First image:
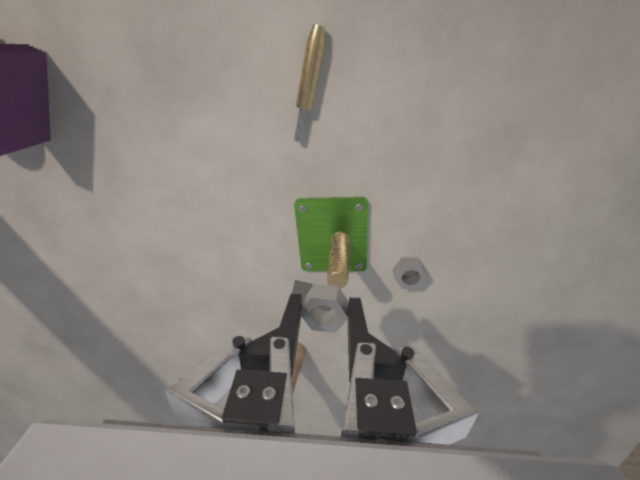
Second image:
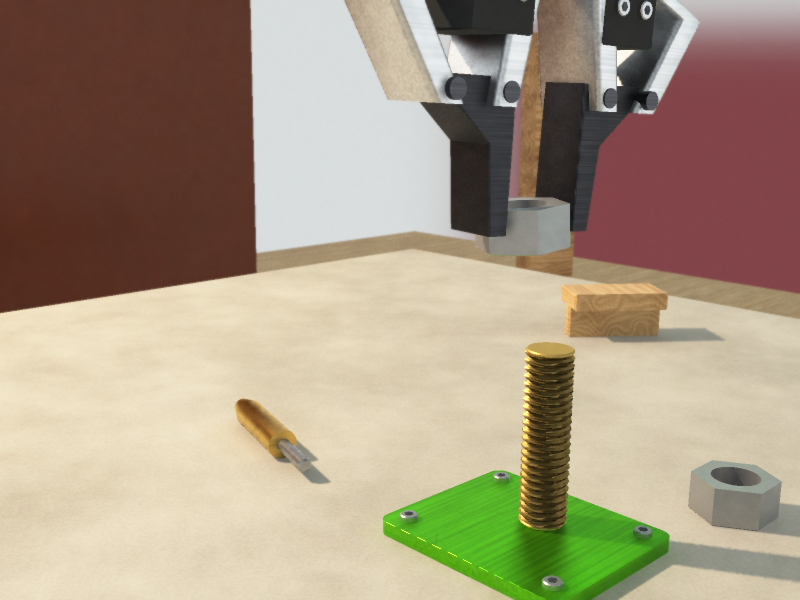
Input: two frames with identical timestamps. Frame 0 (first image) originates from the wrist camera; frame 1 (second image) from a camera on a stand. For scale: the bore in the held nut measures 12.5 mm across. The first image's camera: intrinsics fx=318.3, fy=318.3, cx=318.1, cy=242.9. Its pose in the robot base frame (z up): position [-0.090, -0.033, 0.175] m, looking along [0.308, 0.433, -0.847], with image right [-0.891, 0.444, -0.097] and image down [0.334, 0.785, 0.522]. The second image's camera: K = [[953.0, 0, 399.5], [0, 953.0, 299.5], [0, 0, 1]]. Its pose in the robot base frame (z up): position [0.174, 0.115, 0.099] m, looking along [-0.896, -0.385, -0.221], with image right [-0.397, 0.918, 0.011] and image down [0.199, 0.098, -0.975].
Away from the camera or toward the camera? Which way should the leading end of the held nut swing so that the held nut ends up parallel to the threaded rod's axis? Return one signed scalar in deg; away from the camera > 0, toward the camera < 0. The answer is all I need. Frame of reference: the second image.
-2

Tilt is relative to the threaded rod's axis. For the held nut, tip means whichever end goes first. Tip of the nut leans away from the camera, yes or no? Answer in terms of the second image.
Yes

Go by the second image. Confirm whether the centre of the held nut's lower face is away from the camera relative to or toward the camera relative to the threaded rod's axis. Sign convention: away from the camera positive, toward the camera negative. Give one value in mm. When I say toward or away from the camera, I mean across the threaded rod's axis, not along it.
1.0

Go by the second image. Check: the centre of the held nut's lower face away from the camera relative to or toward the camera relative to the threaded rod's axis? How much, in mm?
away, 1.0 mm

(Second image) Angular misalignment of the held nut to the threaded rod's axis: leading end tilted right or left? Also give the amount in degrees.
right, 4°
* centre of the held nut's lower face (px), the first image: (326, 301)
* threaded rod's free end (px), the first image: (337, 281)
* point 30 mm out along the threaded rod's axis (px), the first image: (334, 321)
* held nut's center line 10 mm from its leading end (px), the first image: (323, 315)
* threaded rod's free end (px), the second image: (550, 348)
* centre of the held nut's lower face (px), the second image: (522, 247)
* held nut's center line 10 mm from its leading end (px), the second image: (521, 204)
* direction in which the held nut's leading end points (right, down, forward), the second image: [0.06, 0.97, 0.24]
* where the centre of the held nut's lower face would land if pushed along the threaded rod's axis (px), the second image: (518, 345)
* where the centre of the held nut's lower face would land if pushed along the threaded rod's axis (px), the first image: (330, 271)
